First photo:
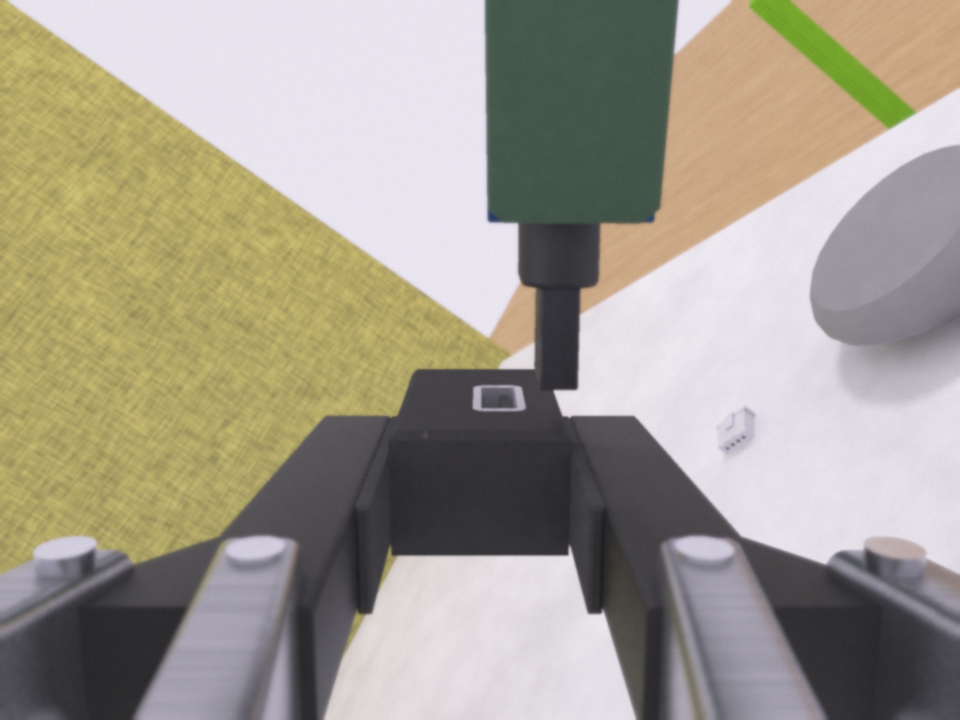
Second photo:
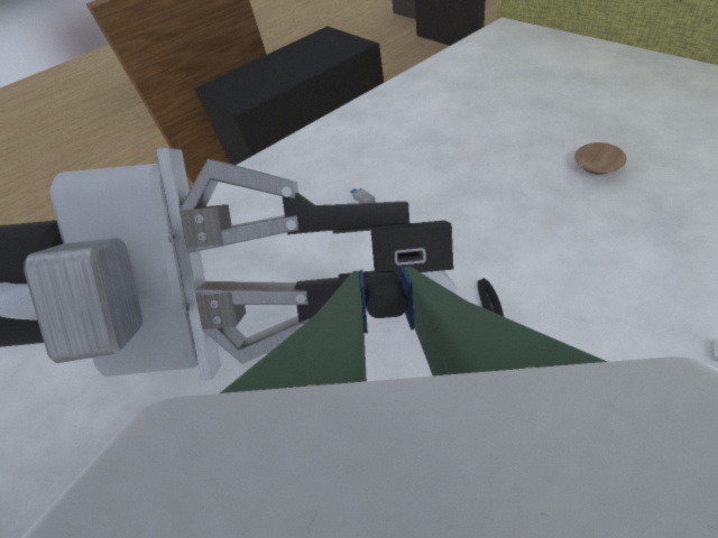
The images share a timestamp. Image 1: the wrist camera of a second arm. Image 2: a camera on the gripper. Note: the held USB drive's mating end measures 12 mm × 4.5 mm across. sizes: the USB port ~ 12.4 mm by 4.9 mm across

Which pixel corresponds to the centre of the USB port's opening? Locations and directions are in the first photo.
(498, 397)
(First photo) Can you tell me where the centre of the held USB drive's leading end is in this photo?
(555, 378)
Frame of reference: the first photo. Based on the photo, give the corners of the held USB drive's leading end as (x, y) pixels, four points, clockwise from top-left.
(534, 367), (568, 368), (578, 391), (539, 391)
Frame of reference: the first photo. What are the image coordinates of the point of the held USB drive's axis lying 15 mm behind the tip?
(557, 256)
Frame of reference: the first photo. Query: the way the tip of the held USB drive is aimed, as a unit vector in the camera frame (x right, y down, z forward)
[0.00, 0.98, 0.21]
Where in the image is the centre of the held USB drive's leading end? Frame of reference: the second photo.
(381, 276)
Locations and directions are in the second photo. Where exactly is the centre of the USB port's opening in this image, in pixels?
(410, 256)
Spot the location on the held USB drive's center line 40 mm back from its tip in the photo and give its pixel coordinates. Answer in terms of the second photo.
(386, 302)
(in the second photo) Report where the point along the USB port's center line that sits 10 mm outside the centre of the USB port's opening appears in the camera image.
(413, 260)
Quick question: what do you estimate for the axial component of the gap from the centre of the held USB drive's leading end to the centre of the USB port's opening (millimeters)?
6 mm
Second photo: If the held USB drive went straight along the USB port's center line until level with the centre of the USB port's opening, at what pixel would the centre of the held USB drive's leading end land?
(380, 273)
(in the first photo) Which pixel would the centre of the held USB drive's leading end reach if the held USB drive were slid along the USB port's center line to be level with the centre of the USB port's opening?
(554, 426)
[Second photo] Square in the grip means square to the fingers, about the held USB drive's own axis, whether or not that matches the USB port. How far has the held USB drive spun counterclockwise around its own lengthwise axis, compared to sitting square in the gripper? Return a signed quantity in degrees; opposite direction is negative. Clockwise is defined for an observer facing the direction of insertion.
+0.4
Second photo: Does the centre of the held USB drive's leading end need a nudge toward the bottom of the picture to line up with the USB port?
No
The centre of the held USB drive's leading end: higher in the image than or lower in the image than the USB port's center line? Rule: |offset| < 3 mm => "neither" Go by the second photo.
Lower
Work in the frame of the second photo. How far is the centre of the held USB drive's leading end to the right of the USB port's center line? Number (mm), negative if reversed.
-14
